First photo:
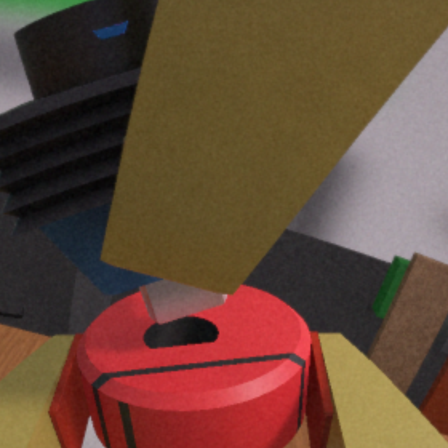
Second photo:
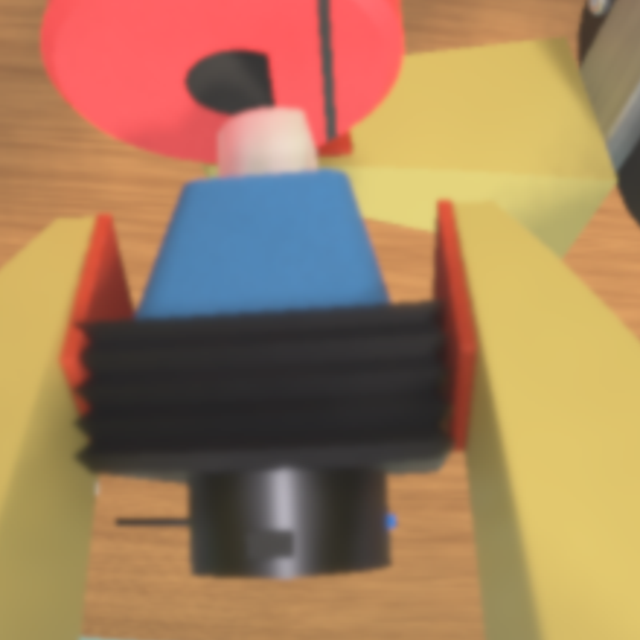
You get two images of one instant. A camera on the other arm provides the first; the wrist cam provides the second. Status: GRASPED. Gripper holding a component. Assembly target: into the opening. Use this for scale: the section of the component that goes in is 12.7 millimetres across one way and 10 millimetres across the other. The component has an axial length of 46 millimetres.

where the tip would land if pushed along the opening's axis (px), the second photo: (277, 74)
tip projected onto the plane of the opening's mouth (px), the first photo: (191, 346)
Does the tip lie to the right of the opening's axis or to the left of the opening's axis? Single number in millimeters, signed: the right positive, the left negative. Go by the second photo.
4
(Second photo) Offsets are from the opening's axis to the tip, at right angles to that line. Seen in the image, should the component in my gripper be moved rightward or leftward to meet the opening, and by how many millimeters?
Leftward, 4 mm
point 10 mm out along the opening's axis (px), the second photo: (238, 157)
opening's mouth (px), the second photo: (240, 84)
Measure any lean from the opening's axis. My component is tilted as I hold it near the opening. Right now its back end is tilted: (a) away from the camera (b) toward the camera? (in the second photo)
a
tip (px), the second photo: (276, 131)
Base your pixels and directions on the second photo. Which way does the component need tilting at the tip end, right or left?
Right
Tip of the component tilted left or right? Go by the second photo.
Left
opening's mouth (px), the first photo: (180, 334)
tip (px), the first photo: (188, 304)
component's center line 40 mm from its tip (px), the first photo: (113, 45)
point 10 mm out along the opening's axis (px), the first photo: (176, 280)
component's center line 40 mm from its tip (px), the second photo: (289, 512)
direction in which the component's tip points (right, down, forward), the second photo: [-0.05, -0.97, 0.25]
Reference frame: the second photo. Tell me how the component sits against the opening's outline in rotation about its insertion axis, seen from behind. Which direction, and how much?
Counterclockwise, 4 degrees
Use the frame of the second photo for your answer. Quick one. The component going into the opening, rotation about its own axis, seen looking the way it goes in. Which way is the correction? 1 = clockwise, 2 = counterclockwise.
1
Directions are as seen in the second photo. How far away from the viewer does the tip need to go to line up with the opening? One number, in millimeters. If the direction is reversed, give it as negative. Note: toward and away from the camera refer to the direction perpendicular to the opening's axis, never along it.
2
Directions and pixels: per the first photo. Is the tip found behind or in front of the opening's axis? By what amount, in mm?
in front, 4 mm
